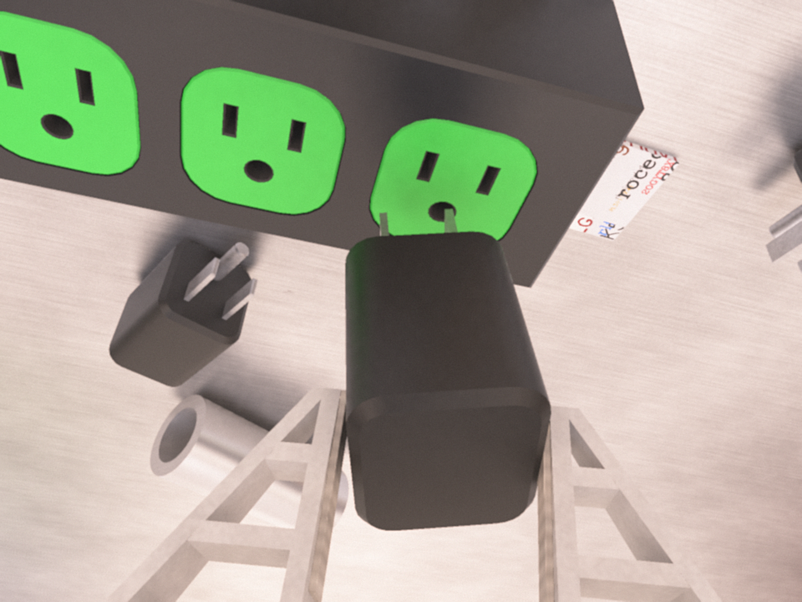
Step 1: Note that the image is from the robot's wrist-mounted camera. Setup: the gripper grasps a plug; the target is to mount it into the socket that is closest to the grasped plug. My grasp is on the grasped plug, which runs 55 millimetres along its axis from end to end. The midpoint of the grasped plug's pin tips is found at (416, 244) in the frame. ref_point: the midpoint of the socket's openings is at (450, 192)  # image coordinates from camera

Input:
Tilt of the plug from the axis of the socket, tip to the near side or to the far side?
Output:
Far side
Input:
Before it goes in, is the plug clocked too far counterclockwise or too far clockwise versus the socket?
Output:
counterclockwise
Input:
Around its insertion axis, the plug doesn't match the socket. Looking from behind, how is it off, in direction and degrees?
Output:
Counter-clockwise by 15°
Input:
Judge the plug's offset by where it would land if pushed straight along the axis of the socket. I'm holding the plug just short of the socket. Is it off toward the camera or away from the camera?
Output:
It's off away from the camera.
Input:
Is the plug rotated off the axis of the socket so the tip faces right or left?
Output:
Left
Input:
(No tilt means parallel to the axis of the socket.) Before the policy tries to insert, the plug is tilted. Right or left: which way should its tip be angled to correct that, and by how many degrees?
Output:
Right, 7 degrees
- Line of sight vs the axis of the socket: 42 degrees
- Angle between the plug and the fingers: 18 degrees
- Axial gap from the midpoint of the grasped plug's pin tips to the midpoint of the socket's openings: 11 mm
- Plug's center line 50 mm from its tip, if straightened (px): (404, 479)
